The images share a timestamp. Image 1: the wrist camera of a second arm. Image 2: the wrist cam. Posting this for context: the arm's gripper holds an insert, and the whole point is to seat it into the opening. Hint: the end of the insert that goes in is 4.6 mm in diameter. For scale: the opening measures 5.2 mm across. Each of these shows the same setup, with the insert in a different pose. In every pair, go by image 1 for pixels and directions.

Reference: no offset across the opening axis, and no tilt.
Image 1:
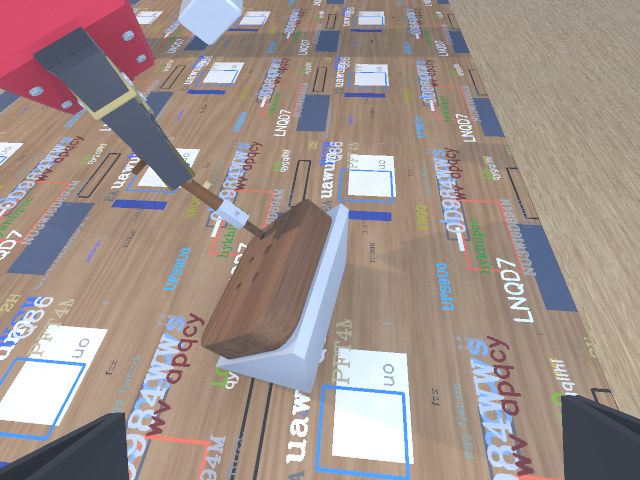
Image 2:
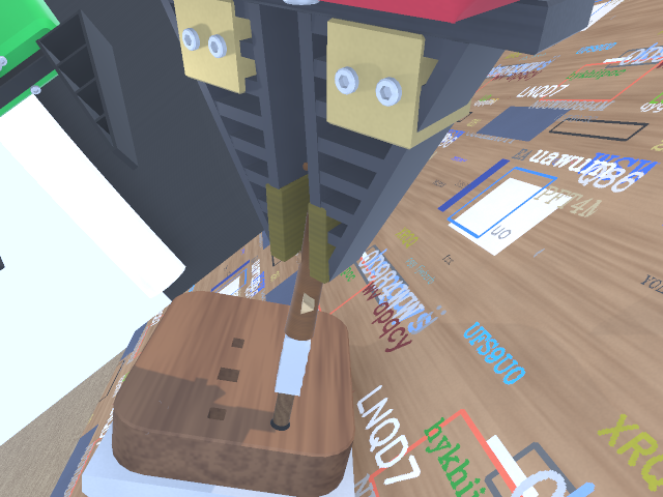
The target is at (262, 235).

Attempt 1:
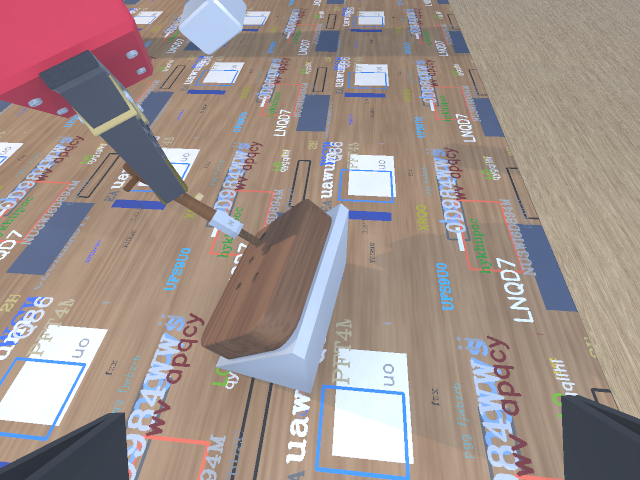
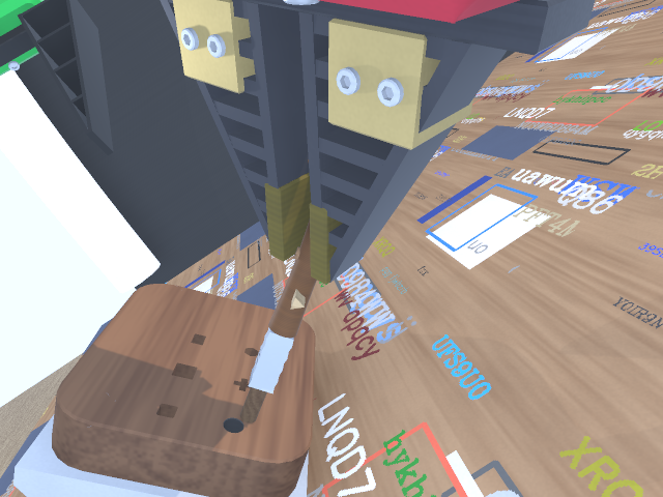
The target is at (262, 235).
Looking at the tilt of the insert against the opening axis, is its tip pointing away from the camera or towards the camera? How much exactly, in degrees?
3.3° towards
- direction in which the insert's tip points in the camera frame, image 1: [0.79, 0.51, 0.34]

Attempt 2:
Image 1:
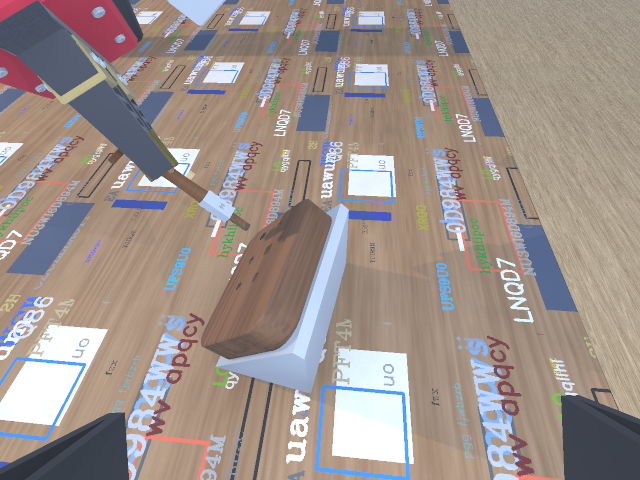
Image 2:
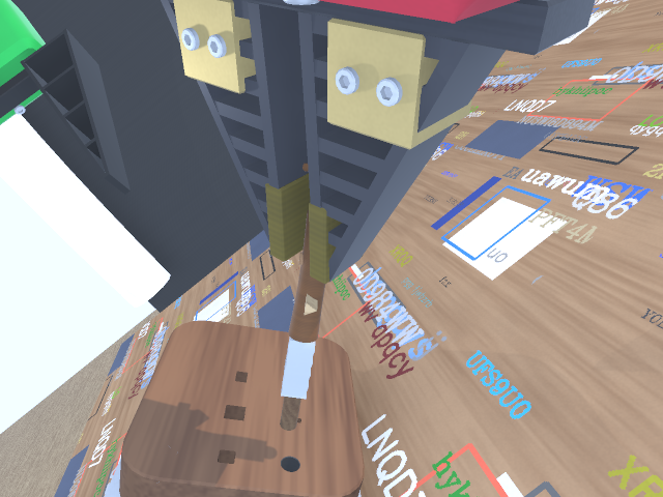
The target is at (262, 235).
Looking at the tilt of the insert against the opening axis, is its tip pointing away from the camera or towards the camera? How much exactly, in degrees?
2.3° away
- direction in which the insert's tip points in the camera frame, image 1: [0.72, 0.55, 0.42]

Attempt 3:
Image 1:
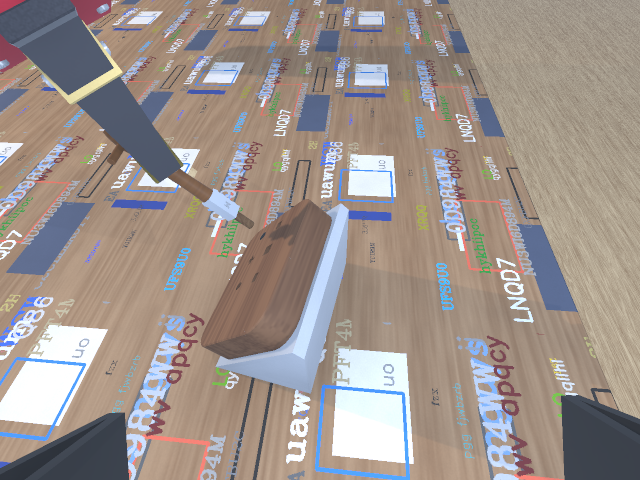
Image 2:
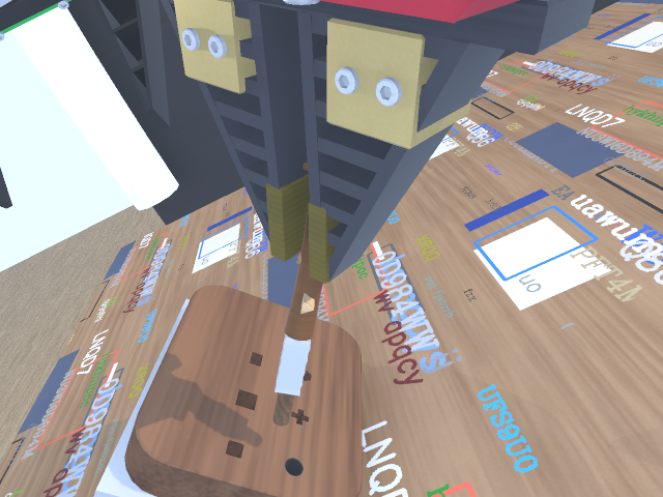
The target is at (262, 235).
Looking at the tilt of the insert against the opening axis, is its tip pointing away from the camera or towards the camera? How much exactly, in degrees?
15.1° away
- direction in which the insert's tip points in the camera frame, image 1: [0.63, 0.48, 0.61]

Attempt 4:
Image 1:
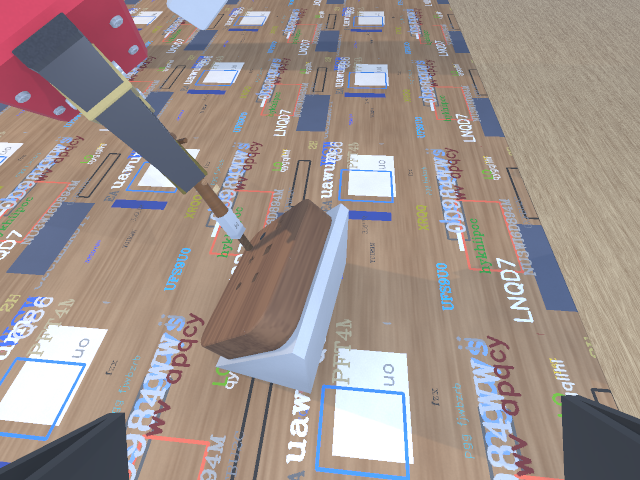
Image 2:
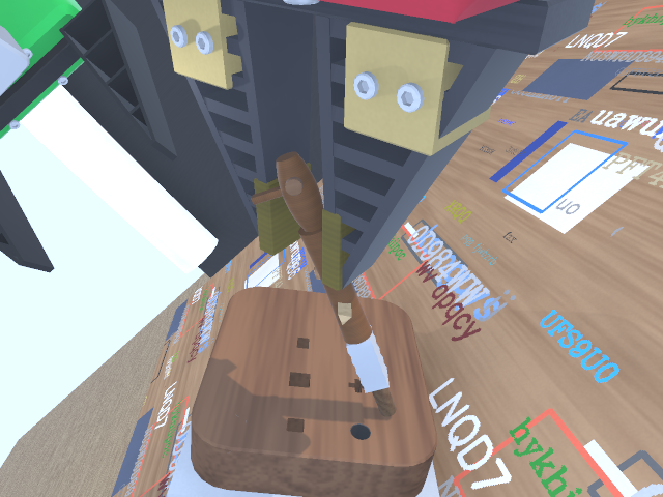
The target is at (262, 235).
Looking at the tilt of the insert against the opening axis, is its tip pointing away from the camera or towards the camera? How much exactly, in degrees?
21.3° away
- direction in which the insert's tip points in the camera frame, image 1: [0.38, 0.67, 0.64]

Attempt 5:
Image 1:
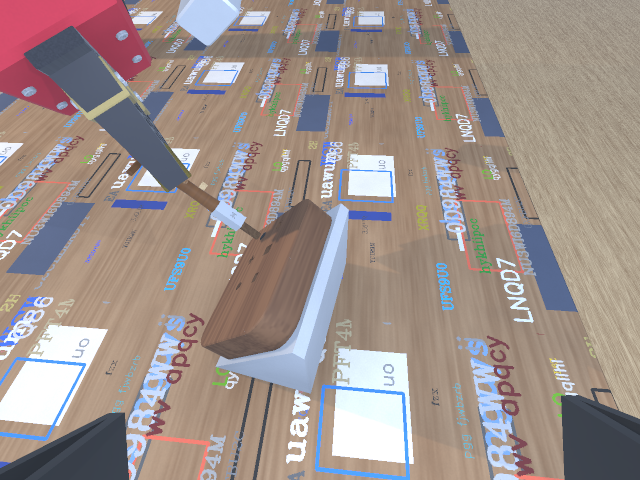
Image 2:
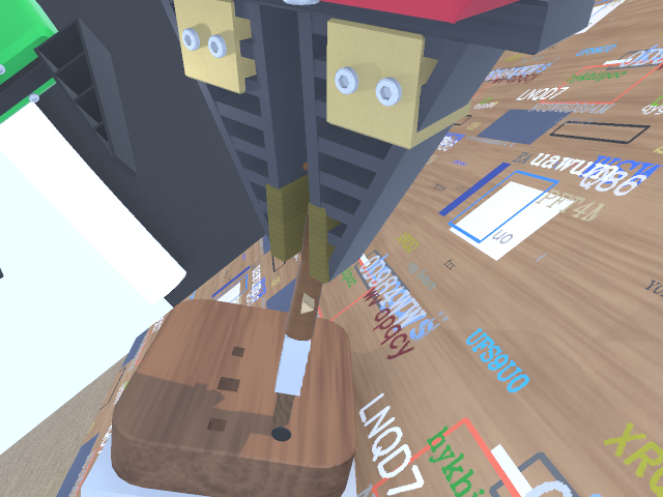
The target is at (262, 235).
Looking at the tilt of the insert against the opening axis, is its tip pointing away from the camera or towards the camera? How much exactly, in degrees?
0.7° towards
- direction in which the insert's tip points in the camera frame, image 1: [0.74, 0.56, 0.37]
